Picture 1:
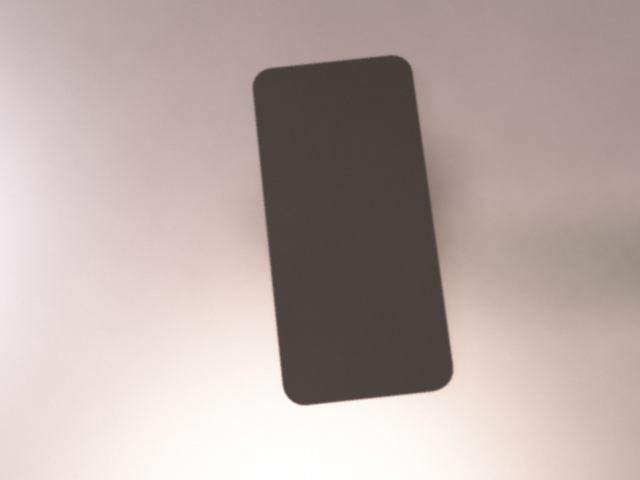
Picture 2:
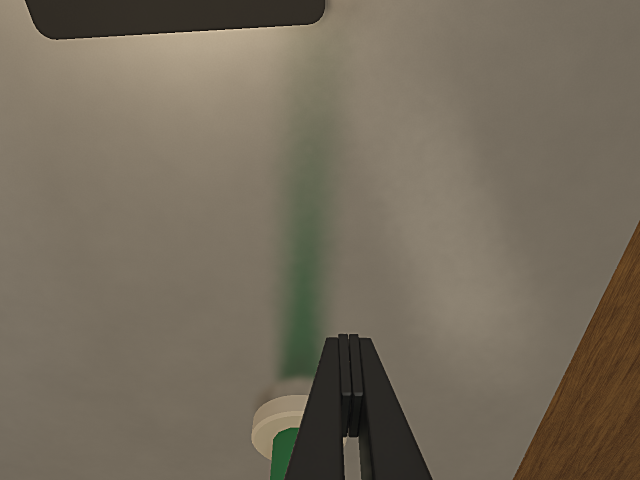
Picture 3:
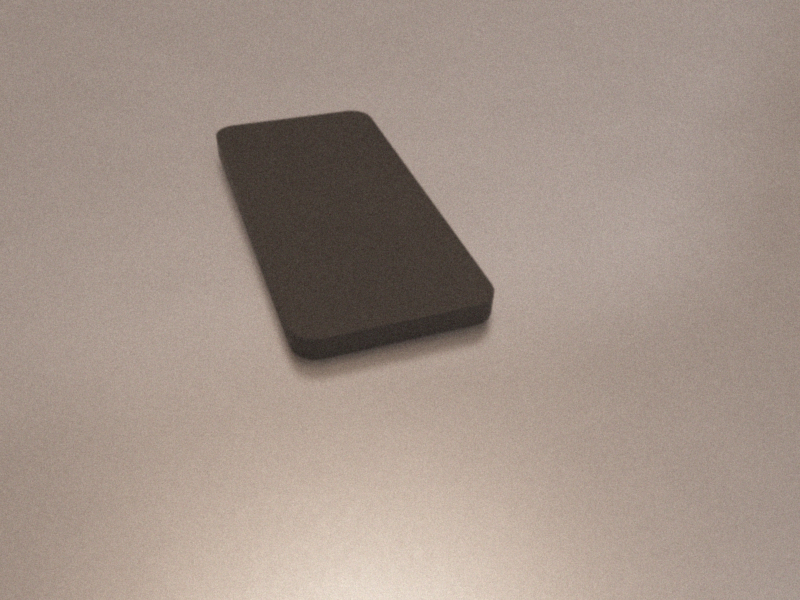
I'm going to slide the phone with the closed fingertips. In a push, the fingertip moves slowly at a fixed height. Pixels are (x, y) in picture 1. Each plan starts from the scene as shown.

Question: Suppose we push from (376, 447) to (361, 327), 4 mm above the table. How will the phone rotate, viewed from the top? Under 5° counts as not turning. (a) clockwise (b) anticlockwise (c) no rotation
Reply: c

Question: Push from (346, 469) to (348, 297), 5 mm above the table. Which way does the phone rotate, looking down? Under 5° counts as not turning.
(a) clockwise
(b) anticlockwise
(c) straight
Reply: c
